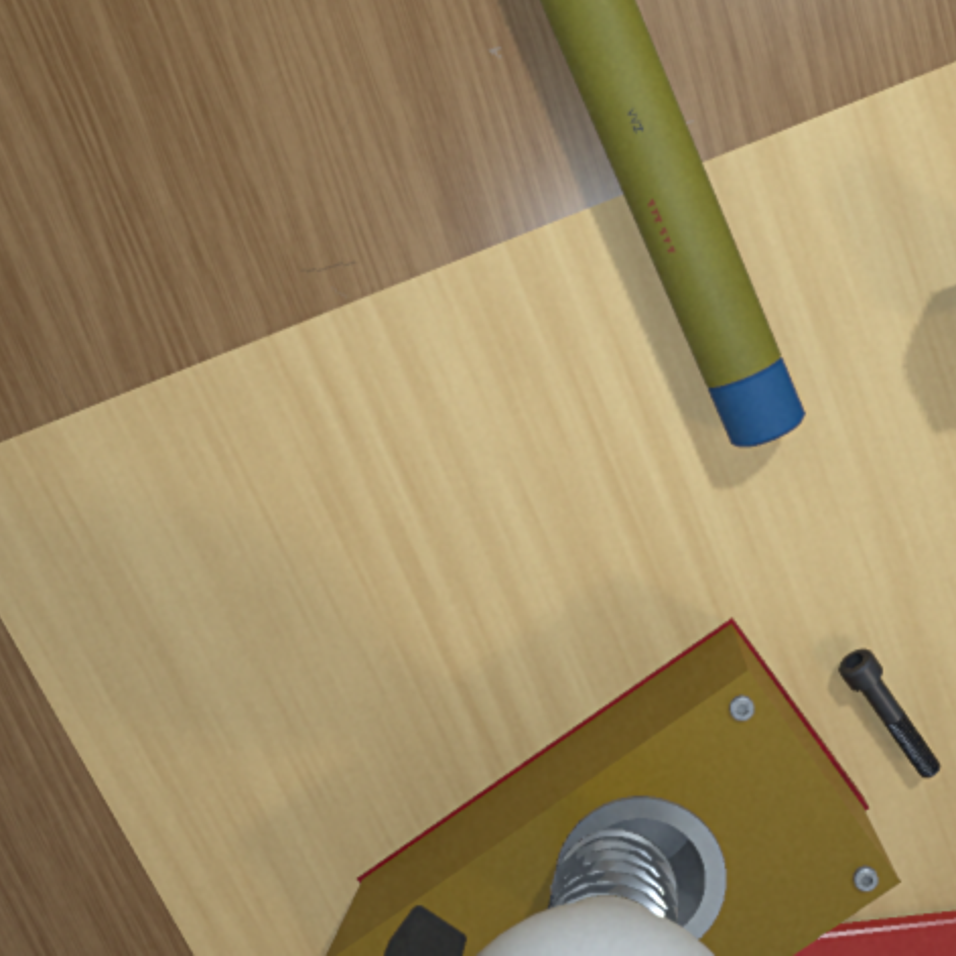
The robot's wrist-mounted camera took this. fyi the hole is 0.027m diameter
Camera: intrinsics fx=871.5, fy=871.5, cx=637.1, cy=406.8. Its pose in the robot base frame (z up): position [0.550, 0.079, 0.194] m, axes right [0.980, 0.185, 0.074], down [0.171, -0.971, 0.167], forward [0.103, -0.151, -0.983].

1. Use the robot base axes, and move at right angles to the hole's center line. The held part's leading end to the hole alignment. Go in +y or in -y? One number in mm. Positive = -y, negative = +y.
-0.9

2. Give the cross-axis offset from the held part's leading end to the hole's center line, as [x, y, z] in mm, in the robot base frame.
[5.1, 0.9, 0.3]

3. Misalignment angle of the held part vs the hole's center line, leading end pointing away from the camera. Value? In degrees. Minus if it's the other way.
4.7

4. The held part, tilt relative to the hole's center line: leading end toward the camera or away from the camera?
Away

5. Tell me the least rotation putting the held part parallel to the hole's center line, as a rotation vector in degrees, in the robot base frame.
[4, 3, 0]

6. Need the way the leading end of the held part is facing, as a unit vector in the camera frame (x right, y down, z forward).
[0.03, 0.00, 1.00]

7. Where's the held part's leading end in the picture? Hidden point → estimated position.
[615, 888]

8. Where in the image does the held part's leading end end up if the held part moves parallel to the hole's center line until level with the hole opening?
[615, 880]

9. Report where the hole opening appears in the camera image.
[640, 880]

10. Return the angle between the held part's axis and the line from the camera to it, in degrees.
29.0°

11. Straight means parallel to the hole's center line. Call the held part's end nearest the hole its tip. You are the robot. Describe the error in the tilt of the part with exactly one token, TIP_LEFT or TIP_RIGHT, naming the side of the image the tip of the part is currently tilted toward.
TIP_RIGHT

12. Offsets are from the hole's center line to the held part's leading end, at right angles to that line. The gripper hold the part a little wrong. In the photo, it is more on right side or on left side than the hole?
Left side

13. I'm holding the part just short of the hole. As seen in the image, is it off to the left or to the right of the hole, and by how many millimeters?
To the left, 5.2 mm

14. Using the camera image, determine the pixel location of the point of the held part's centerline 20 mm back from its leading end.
[609, 949]
